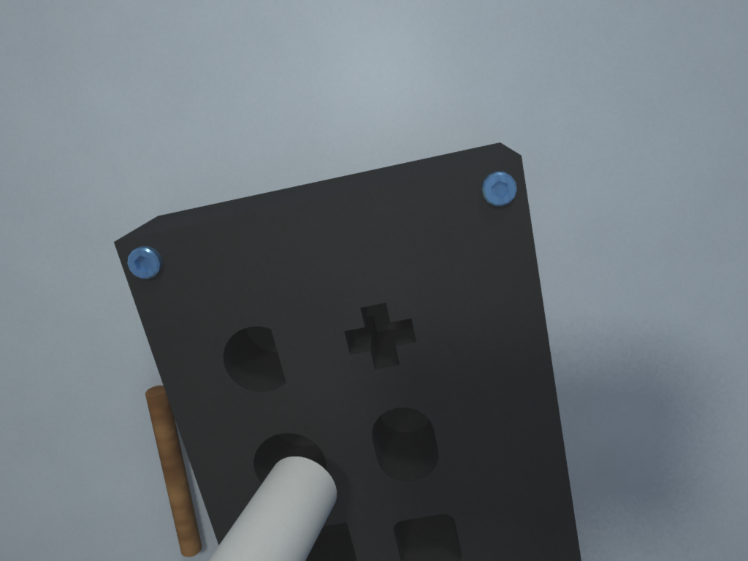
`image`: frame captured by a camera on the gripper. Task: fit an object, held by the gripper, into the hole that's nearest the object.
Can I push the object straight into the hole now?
Not yet. Swing the object's rear end 13.6° to the right and 7.2° toward the viewer, pivoting on its tip. Move the object 4 mm to the left and 1 mm away from the viewer. Then push it straight in.
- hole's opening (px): (290, 465)
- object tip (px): (303, 486)
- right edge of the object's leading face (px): (336, 500)
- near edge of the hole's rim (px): (297, 434)
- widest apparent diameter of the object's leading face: 71 px
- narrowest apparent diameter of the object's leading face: 53 px
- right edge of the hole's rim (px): (325, 473)
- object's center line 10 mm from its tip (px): (284, 517)
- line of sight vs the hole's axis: 34.6°
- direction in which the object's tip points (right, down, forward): [0.28, -0.35, 0.89]
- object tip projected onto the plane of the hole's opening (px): (308, 464)
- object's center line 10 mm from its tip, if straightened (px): (296, 516)
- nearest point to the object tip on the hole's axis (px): (284, 487)
